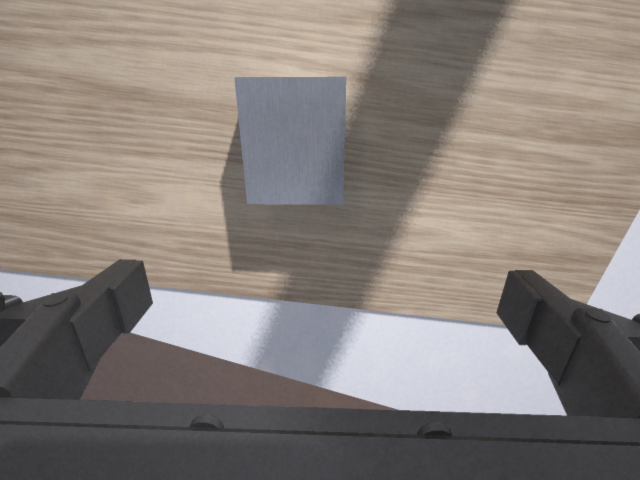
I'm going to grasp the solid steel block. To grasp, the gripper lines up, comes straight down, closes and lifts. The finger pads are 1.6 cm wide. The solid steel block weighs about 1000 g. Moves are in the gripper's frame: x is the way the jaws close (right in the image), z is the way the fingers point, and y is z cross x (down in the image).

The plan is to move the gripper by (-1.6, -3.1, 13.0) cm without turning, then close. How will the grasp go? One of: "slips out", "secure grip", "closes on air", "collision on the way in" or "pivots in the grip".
secure grip
